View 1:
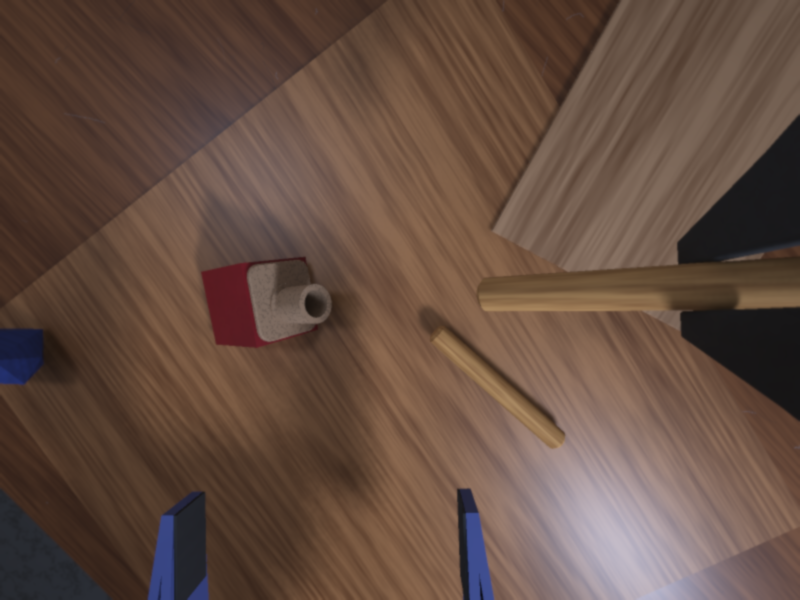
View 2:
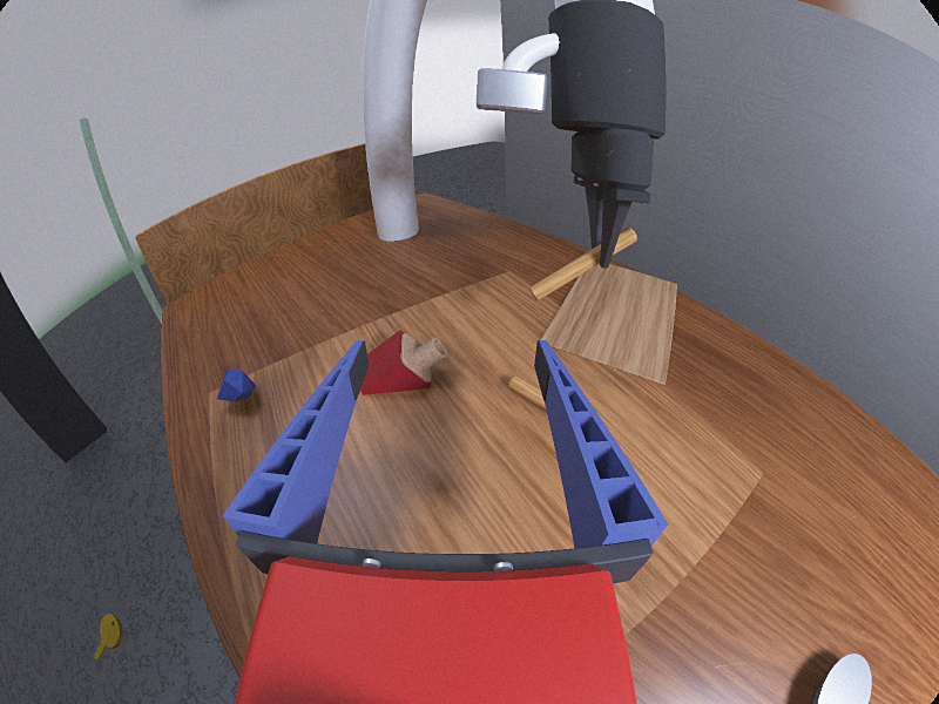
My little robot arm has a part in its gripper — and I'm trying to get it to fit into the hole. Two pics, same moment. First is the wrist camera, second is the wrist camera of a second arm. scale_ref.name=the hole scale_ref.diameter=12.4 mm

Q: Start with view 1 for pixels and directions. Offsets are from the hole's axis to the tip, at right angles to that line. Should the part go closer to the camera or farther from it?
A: Closer
